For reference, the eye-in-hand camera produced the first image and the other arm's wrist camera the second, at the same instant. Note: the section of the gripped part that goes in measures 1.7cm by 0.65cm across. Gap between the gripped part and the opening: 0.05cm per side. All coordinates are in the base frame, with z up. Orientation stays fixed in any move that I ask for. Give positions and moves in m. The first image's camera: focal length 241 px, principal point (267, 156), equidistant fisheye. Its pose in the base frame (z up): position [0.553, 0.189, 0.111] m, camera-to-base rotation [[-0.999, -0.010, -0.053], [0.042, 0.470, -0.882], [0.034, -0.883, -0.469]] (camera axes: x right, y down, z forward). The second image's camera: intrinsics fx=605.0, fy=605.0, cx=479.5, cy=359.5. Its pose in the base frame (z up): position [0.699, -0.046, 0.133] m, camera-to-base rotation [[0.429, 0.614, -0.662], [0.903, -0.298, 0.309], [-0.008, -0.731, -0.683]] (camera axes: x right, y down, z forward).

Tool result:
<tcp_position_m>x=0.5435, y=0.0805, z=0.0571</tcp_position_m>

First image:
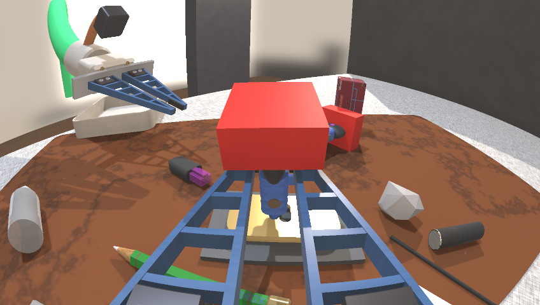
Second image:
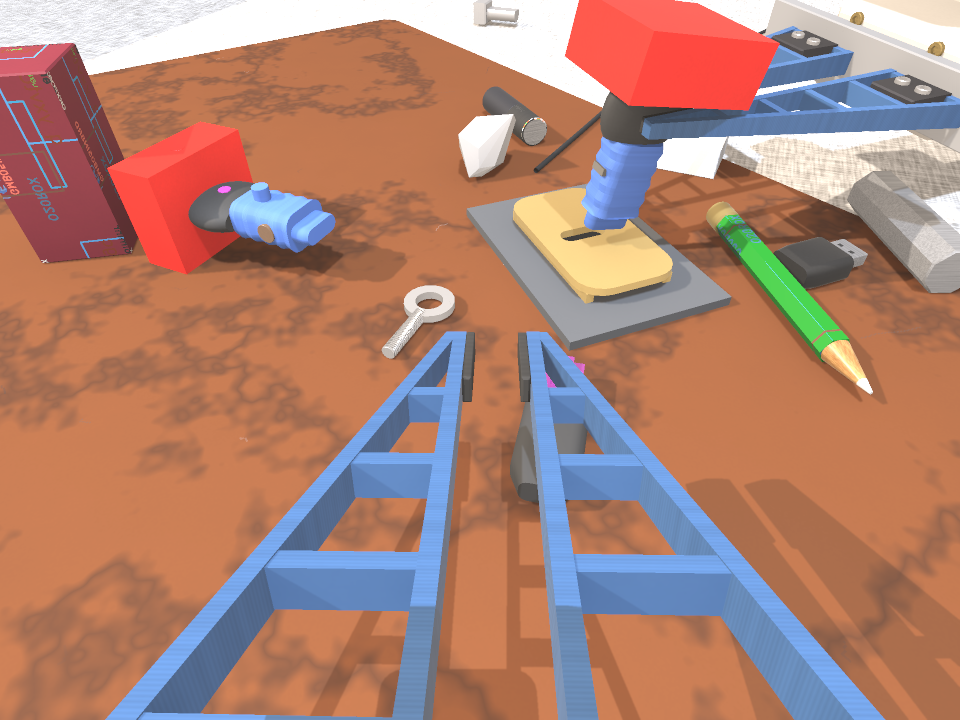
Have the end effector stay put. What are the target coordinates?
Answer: x=0.5435, y=0.0805, z=0.0571
